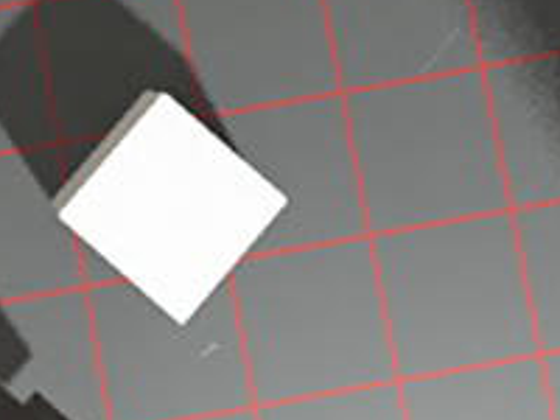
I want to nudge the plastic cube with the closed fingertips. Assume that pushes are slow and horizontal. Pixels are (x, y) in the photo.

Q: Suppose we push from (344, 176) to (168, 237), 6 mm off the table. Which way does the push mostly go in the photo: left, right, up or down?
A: left

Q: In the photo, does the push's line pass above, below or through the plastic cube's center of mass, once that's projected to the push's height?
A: Below it

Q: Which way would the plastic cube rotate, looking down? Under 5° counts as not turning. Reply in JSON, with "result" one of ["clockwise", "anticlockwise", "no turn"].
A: {"result": "clockwise"}
